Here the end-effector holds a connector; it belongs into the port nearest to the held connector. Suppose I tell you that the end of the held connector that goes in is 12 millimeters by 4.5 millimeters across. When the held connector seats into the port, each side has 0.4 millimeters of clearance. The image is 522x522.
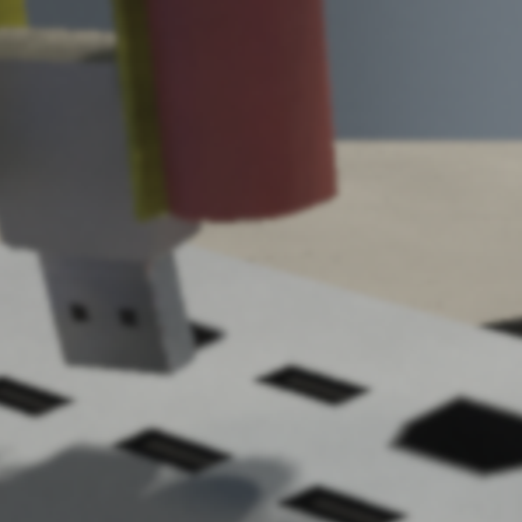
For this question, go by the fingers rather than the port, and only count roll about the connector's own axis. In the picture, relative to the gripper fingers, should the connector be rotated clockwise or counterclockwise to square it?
It should be rotated counterclockwise.

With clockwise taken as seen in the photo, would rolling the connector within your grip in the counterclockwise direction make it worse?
No

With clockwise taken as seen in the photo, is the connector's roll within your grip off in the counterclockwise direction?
No

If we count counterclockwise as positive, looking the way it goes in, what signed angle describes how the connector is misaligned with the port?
18.6°

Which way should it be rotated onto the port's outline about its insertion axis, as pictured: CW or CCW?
CW

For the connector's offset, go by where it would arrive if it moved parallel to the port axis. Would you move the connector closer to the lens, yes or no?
Yes

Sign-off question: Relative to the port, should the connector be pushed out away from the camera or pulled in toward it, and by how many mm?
In toward the camera, 4.1 mm

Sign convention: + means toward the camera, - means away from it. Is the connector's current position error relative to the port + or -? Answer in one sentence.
The error is -.

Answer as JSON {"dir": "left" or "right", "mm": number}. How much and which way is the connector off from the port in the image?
{"dir": "left", "mm": 1.9}

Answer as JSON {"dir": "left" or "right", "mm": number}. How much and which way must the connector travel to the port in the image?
{"dir": "right", "mm": 1.9}

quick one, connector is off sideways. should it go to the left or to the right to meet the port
to the right
